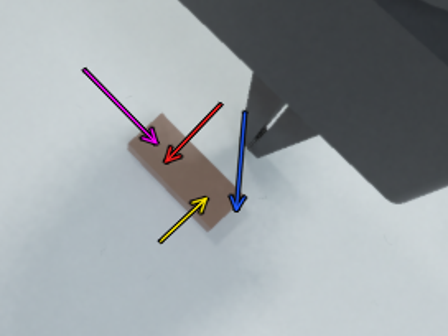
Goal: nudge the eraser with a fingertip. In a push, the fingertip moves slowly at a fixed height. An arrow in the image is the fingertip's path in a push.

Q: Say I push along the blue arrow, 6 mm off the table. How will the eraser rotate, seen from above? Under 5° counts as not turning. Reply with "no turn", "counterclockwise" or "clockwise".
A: clockwise
